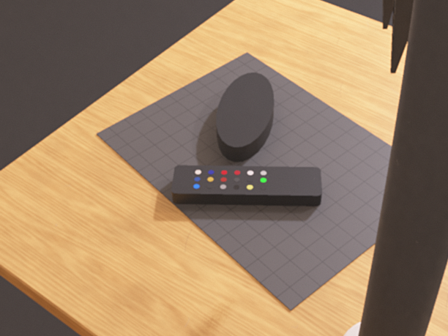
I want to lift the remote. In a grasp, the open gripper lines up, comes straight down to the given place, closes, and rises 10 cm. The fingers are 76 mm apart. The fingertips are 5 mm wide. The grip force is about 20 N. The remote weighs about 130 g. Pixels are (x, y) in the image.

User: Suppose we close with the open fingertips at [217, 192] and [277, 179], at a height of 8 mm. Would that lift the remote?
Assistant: No
